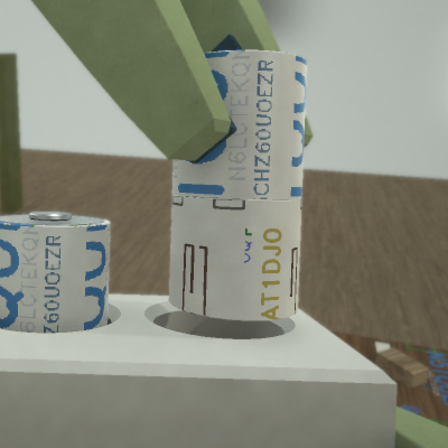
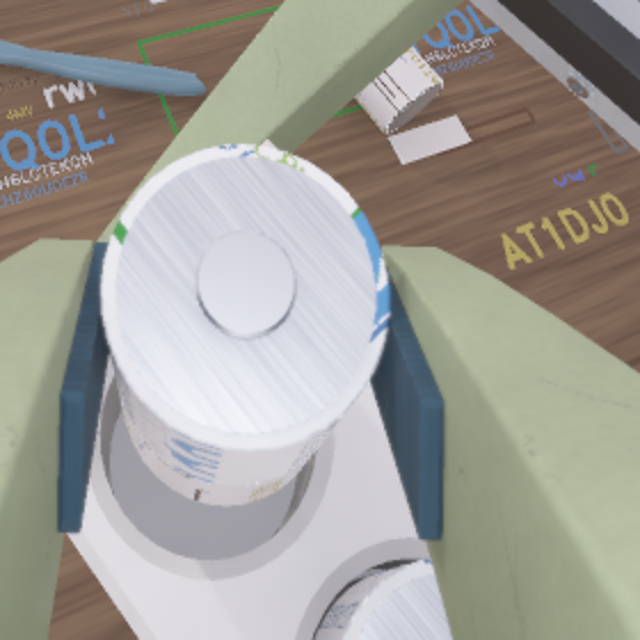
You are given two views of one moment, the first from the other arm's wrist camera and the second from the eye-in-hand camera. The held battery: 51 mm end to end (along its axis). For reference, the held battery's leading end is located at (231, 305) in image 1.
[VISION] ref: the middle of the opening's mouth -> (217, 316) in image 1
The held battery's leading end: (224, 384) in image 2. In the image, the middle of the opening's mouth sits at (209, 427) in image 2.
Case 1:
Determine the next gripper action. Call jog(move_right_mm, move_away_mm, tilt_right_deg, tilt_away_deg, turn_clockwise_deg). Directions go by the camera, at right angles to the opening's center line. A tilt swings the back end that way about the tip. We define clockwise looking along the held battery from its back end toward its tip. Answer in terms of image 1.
jog(-2.8, 3.7, 0, 0, 0)
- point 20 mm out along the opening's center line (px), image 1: (220, 223)
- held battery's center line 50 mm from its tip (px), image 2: (245, 285)
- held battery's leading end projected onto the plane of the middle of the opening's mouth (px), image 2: (223, 389)
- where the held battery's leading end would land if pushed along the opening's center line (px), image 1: (230, 322)
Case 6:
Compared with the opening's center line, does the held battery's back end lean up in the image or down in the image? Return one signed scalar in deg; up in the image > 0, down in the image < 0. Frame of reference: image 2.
0.0
